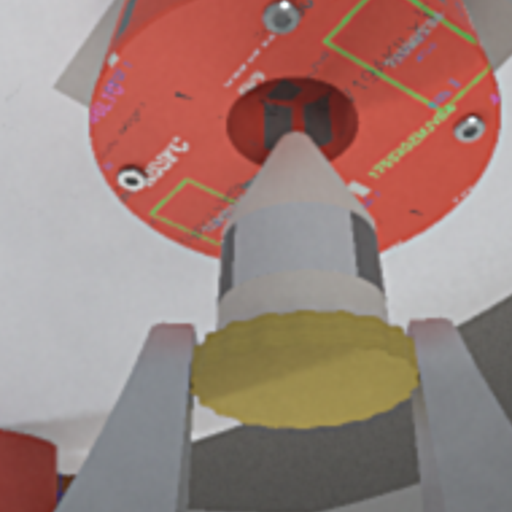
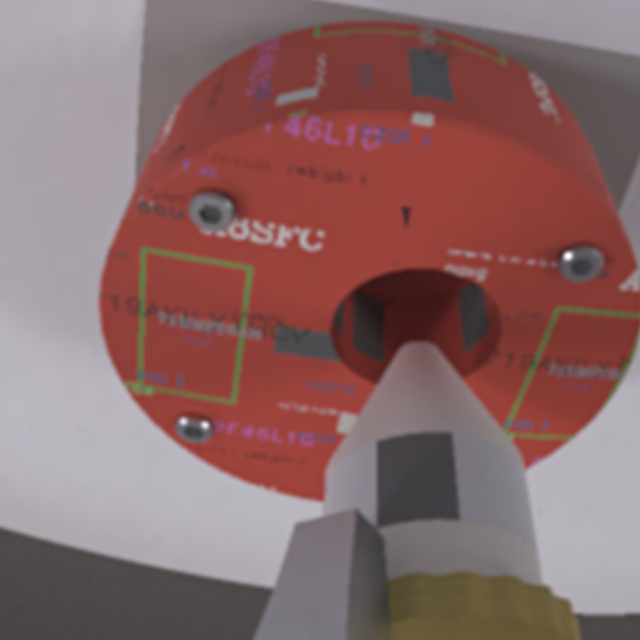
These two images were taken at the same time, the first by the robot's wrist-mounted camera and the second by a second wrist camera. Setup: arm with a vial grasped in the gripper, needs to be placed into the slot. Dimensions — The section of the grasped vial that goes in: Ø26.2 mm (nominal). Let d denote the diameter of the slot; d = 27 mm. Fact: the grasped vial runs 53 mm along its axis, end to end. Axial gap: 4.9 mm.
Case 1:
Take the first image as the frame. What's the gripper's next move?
It's lined up and straight, so push it straight in.
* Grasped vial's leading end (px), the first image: (295, 144)
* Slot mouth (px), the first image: (292, 127)
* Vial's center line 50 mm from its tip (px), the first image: (304, 376)
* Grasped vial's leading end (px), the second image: (418, 356)
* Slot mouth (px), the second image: (416, 333)
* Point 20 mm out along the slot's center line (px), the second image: (421, 430)
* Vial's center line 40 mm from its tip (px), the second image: (430, 585)
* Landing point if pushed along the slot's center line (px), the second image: (417, 334)
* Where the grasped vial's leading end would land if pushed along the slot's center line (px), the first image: (294, 127)

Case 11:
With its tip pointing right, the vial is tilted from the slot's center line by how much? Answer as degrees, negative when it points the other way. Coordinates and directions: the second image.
0
